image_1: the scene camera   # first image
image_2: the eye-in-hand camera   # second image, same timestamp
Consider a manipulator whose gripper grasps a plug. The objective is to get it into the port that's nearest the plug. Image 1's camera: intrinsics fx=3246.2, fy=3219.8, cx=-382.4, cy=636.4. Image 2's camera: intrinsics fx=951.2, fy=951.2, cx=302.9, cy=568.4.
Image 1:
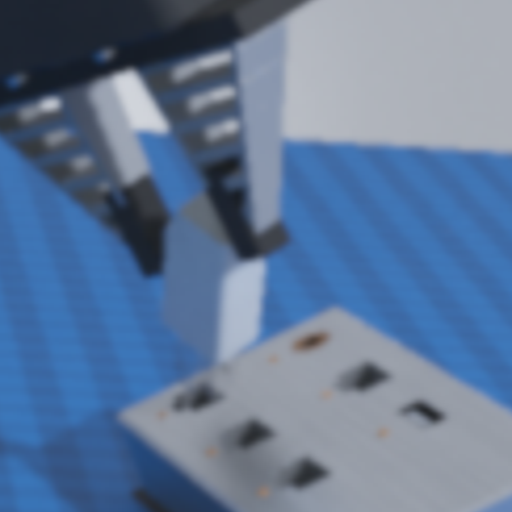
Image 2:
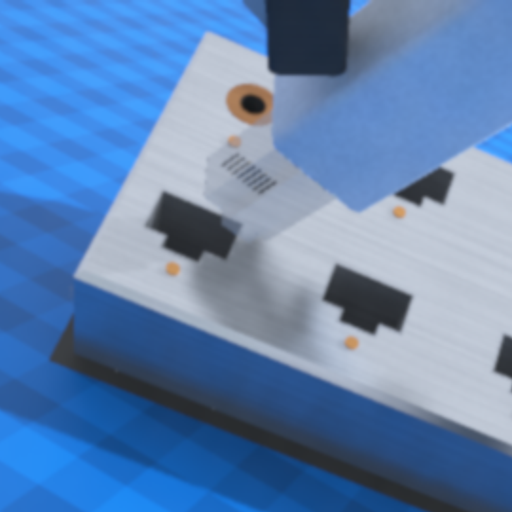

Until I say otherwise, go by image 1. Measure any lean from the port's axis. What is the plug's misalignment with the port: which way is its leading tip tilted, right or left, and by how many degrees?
Left, 15 degrees

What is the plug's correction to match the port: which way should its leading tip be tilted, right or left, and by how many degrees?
Right, 15 degrees

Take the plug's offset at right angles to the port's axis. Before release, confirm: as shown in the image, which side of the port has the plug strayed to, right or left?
Right

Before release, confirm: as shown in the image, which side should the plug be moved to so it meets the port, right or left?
Left

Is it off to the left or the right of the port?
right

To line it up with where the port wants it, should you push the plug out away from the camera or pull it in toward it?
Push out

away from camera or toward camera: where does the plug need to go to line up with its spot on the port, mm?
away from camera, 4.3 mm

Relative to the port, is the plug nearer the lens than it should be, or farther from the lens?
Nearer

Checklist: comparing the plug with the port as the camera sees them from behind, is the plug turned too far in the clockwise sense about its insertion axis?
No

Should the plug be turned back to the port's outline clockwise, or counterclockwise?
clockwise

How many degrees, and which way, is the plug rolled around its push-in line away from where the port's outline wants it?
17° counterclockwise.

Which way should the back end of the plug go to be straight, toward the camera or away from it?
Away from the camera, by 31°.
